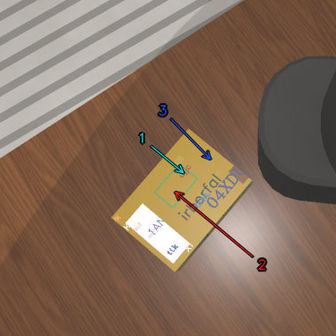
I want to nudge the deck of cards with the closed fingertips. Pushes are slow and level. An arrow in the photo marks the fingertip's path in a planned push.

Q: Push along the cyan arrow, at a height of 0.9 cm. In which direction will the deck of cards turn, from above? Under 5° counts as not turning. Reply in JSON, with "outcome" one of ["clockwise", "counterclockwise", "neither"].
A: {"outcome": "clockwise"}
